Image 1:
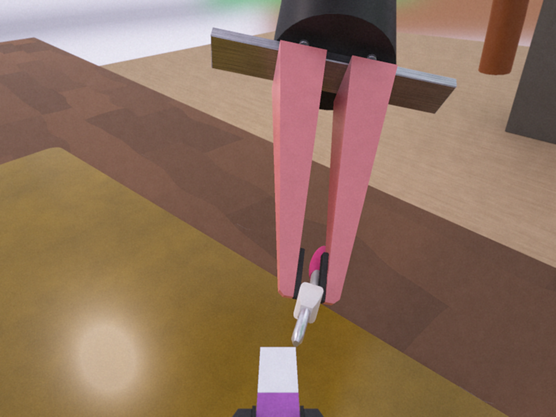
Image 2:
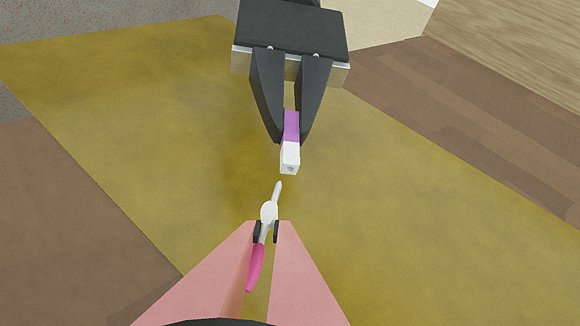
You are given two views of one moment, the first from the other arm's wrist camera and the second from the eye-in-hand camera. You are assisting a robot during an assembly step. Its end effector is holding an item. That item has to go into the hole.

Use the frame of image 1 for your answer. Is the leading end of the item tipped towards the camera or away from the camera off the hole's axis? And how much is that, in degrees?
1 degree away
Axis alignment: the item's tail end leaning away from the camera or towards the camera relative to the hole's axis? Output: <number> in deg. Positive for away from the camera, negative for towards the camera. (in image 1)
-1
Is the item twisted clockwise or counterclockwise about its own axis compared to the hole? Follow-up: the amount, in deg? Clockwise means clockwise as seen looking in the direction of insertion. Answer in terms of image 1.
11 degrees counterclockwise
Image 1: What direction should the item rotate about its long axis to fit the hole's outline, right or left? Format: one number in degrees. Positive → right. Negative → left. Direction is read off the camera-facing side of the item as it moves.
-11
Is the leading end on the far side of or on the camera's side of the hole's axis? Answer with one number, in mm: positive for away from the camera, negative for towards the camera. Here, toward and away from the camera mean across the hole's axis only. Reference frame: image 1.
0.8
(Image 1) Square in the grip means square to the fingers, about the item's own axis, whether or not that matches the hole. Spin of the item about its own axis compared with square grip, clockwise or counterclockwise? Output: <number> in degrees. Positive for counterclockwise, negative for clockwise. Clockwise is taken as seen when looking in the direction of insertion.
0
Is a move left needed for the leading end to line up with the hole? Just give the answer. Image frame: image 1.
Yes
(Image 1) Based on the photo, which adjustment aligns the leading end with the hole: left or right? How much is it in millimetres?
5.6 mm left
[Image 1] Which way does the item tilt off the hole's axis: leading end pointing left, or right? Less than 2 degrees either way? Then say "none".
Left
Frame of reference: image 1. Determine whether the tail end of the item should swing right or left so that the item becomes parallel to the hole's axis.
Left
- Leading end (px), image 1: (295, 343)
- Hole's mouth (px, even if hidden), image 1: (277, 362)
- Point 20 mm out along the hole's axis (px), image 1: (277, 320)
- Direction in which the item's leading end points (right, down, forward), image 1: [-0.25, 0.36, -0.90]
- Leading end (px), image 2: (280, 181)
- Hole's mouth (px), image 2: (289, 169)
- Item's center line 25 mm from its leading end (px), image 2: (268, 218)
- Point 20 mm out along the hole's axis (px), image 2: (289, 199)
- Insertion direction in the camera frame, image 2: [0.00, -0.83, 0.56]
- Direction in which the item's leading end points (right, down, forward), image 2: [0.24, -0.76, 0.60]
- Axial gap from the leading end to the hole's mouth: 8.8 mm
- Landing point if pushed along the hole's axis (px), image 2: (280, 169)
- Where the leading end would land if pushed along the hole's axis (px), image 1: (297, 363)
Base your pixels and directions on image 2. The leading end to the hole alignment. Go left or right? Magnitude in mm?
5.6 mm right
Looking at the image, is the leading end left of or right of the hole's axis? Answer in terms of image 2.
Left
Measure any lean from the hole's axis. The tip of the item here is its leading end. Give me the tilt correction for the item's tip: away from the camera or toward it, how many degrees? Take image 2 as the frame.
Toward the camera, 4°
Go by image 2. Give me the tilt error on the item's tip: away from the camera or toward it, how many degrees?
Away from the camera, 4°
